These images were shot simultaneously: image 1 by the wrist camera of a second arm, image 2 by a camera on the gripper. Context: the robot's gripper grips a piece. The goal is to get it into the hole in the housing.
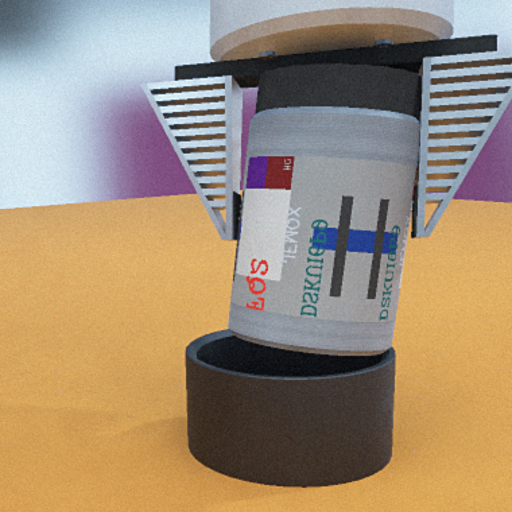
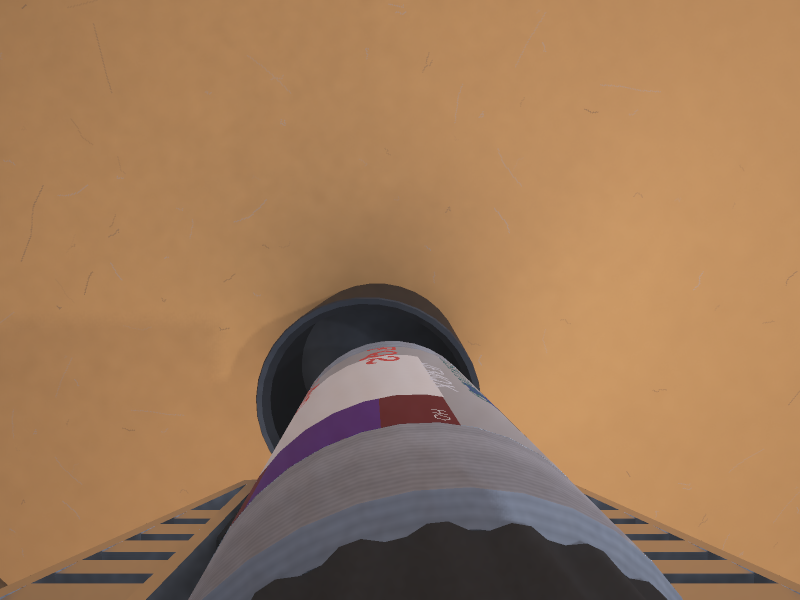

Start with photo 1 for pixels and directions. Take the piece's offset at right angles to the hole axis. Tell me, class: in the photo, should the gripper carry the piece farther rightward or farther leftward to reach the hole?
It should carry it farther leftward.
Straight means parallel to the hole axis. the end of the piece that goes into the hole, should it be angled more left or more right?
right
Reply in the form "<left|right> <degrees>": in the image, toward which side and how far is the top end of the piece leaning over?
right 6
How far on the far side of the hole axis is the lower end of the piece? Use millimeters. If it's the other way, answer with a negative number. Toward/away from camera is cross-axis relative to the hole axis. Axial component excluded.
-5
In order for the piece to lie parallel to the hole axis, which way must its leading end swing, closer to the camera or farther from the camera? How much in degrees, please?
Farther, 6°
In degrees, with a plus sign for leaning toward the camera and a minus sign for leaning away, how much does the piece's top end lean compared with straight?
-6°
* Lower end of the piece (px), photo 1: [306, 340]
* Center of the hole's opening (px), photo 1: [286, 347]
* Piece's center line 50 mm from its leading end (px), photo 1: [325, 190]
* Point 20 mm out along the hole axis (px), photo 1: [286, 291]
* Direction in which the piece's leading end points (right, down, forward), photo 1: [-0.08, 0.98, 0.16]
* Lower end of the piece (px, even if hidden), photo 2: [390, 427]
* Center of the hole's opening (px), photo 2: [368, 408]
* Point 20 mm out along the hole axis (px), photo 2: [359, 448]
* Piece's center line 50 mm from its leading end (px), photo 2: [410, 574]
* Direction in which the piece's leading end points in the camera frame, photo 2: [-0.10, -0.05, 0.99]
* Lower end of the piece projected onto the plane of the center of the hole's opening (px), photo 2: [390, 420]
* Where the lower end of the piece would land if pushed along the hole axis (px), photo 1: [306, 351]
